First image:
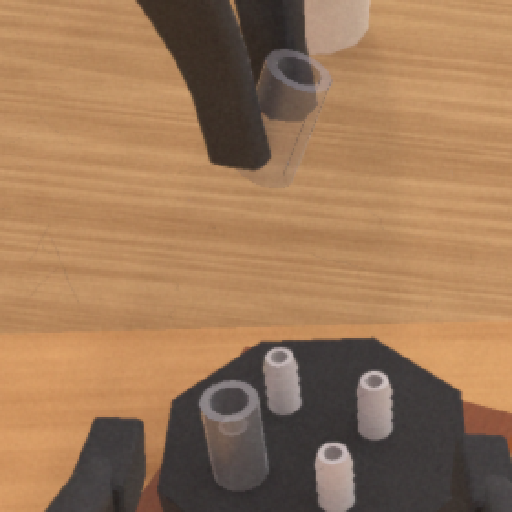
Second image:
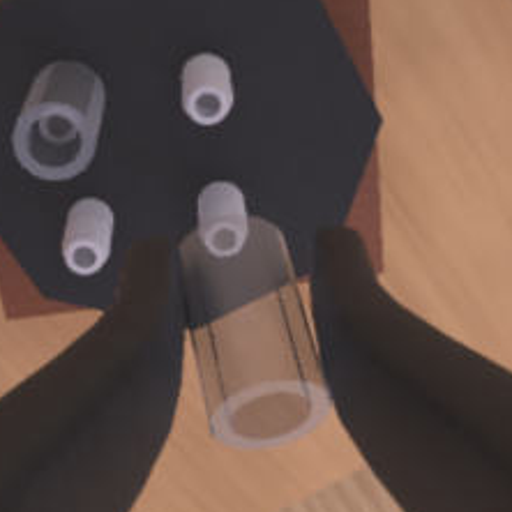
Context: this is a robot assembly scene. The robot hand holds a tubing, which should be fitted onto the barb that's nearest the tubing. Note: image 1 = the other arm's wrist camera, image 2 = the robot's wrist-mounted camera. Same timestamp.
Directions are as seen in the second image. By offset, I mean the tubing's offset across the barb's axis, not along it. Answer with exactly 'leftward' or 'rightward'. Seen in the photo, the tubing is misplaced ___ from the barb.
rightward
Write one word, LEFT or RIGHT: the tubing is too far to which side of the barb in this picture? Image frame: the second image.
RIGHT
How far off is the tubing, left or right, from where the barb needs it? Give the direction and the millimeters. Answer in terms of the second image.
1.2 mm right
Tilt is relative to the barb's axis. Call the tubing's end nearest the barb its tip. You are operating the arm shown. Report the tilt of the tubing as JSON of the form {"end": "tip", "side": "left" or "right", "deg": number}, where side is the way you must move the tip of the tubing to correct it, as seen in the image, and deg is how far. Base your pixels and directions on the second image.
{"end": "tip", "side": "right", "deg": 6}
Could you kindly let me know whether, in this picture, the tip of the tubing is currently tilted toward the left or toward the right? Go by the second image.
The tip is tilted toward the left.
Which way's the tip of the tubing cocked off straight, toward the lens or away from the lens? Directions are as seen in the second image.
Toward
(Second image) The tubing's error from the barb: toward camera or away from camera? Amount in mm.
Away from camera, 1.0 mm.
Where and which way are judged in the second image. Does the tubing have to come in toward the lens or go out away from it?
in
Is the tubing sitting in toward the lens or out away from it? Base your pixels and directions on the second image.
out
